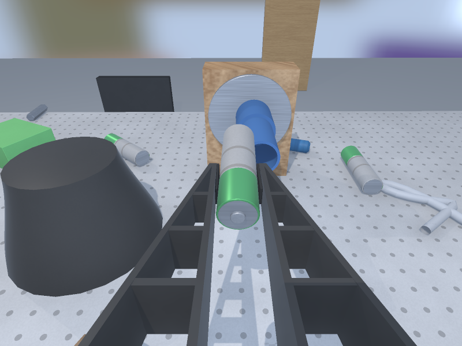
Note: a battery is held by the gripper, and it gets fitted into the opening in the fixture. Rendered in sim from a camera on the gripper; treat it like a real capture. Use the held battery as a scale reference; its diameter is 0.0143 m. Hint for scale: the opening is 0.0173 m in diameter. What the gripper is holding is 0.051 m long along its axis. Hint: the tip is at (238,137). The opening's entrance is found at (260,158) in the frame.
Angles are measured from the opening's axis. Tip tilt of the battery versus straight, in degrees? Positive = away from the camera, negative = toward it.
-3.9°
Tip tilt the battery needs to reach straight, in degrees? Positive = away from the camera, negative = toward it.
+3.9°
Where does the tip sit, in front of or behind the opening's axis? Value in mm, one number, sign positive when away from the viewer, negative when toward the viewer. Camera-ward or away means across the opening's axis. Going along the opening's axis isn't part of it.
-16.5
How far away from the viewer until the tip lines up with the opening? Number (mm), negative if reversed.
16.5
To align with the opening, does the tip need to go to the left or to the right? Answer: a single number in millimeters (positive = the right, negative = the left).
9.4
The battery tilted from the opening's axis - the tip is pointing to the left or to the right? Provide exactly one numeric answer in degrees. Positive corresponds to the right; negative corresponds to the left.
2.1
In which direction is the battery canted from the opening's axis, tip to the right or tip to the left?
right
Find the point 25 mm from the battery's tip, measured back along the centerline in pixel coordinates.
(238,169)
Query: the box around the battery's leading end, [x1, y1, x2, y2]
[223, 123, 253, 150]
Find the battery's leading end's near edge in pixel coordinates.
(236,123)
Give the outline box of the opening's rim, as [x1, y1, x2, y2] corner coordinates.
[244, 143, 277, 172]
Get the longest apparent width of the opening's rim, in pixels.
34
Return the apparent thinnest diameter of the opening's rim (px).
29
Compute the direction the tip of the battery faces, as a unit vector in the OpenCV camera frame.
[0.03, -0.61, 0.79]
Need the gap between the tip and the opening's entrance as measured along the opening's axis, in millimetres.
6.2
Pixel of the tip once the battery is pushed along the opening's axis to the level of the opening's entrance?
(238,131)
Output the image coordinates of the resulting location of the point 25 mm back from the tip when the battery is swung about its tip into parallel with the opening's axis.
(240,165)
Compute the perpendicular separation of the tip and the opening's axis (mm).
19.0
